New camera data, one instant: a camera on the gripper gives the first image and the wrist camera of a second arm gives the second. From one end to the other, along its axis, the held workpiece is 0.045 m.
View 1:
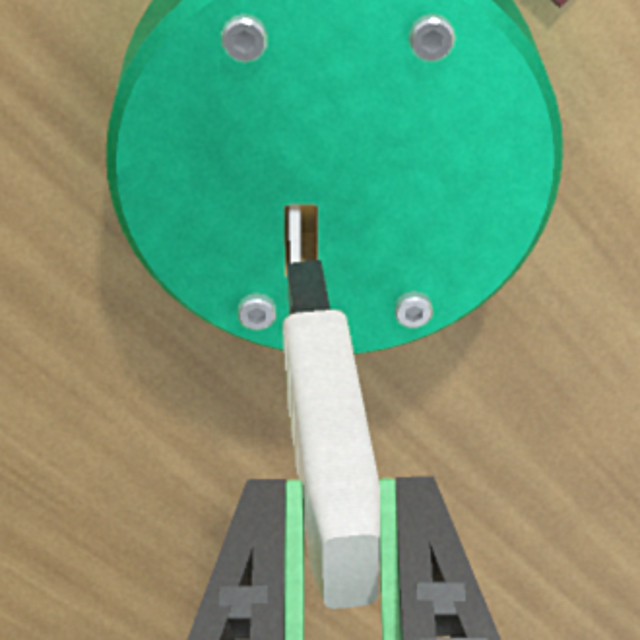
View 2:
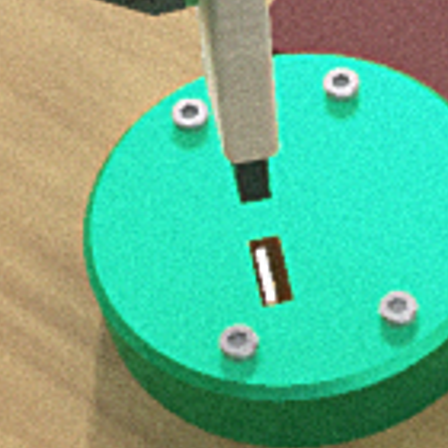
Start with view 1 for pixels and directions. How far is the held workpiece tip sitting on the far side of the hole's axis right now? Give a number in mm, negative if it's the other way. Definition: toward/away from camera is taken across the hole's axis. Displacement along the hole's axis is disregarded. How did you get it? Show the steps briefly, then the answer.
View 1: tip at (305, 296), hole at (301, 241)
View 2: tip at (247, 167), hole at (270, 270)
Let g be the gap along the axis, d the offset away from view 1's camera, and s the offset to the right in view 1
s ≈ 0.4 mm
In view 1 it looks 7.1 mm out along the axis: 0.55 g + 0.84 d = 7.1
In view 2 it looks 14.5 mm out along the axis: 0.59 g - 0.81 d - 0.01 s = 14.5
Solving: g = 19.1 mm, d = -4.0 mm
Final answer: -4.0
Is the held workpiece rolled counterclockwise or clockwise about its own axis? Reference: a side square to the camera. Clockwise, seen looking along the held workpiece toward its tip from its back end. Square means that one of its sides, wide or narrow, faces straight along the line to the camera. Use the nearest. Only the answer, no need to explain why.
clockwise
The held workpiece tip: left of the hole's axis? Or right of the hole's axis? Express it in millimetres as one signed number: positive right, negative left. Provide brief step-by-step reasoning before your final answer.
Tip at (305, 296), hole at (301, 241)
Gap along the axis ≈ 19.1 mm
Pushed straight in, it lands at (303, 218)
Its miss has a component of 2.6 px right
Scale that way ≈ 6.93 px/mm
Offset = 2.6 / 6.93 = 0.4 mm
Final answer: 0.4
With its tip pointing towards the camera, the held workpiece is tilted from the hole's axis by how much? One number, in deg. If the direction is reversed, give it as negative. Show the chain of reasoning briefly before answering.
If it were straight, the held workpiece would be seen about 36° from end-on
It's seen about 40° from end-on
Its back end leans 40 - 36 = 4° away from the camera, so its tip points towards the camera
Final answer: 4
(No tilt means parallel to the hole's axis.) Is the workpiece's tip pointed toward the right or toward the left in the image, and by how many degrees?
Toward the left, 5°
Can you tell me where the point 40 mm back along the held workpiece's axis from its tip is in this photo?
(344, 535)
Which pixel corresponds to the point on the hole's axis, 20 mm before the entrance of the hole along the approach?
(303, 325)
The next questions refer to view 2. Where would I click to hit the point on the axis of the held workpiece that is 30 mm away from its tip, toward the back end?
(233, 26)
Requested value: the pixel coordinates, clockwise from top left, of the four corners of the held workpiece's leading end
(223, 135), (254, 130), (272, 200), (240, 205)
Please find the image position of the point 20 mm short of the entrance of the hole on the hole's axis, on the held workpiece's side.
(249, 186)
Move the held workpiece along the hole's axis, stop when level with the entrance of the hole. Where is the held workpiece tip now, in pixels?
(268, 248)
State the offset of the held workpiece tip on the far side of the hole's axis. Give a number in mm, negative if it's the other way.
4.0
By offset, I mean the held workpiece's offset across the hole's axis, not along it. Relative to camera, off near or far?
Far
